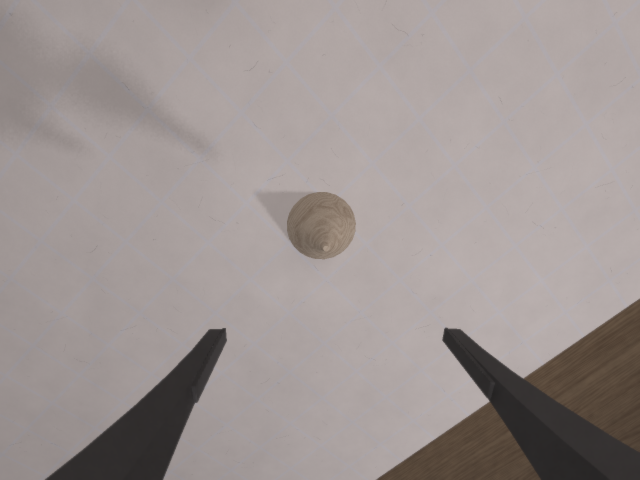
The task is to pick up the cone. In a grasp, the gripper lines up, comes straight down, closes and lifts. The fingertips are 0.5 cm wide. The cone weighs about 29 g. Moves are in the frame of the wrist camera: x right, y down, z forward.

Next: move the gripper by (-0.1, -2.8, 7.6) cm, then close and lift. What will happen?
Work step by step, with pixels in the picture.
Open fingertips: (270, 242) and (383, 244)
Their height above the table: 4.7 cm
Way in: clear.
The fingers overlap it by 1.0 cm from their tips.
Width at the pads: 1.1 cm
Once gripped, the pads press on it about 25° from head-on.
Weight: about 29 g
Center of mass: (322, 231), 0.0 cm horizontally from the middle of where it's gripped
The pads can hold that.
Answer: It's held firmly, and lifts cleanly.
